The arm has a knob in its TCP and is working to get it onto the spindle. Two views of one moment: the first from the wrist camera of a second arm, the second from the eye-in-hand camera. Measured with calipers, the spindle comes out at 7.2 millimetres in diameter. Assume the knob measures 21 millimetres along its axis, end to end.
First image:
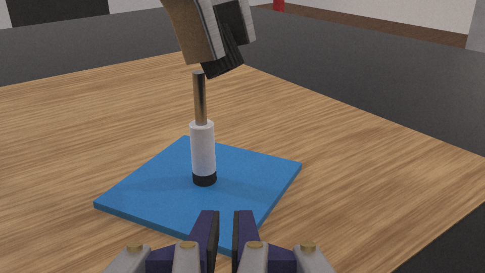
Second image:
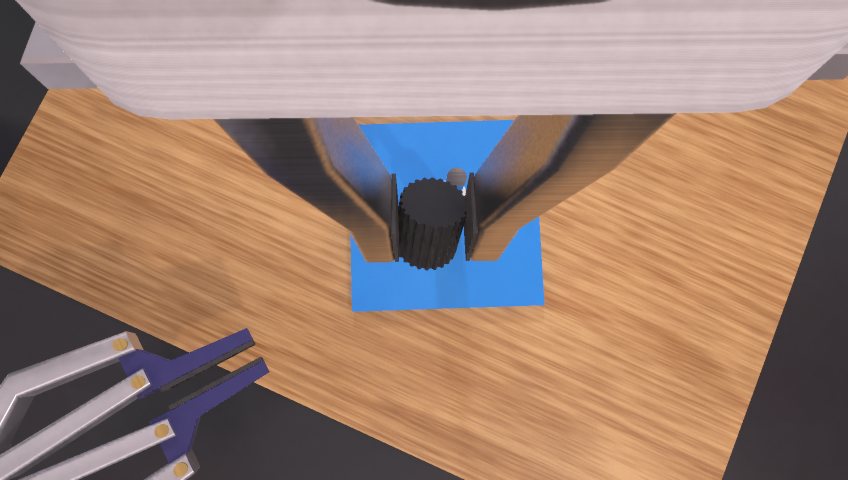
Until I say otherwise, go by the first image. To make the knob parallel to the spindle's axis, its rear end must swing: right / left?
Right
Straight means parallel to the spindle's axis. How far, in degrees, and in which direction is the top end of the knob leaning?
22° to the left
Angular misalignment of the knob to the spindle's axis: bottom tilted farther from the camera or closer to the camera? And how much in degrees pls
24 deg closer
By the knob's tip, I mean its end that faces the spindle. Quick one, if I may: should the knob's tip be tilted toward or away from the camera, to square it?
Away
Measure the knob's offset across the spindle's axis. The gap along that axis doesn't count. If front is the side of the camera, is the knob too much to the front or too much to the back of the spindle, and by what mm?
Too much to the front, 23.4 mm.
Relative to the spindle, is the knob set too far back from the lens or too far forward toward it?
Too far forward toward the lens, 23.4 mm.
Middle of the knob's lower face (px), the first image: (226, 71)
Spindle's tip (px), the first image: (198, 71)
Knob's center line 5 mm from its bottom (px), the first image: (221, 61)
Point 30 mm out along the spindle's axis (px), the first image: (195, 17)
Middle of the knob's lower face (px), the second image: (425, 245)
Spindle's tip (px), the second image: (456, 177)
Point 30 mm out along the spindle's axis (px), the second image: (465, 151)
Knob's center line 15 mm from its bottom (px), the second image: (431, 215)
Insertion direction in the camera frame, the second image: [0.00, 0.10, 1.00]
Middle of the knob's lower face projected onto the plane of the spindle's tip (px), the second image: (425, 247)
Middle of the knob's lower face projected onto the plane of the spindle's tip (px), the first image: (226, 85)
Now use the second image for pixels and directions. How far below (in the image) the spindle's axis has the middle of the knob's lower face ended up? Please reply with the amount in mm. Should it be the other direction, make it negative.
+25.2
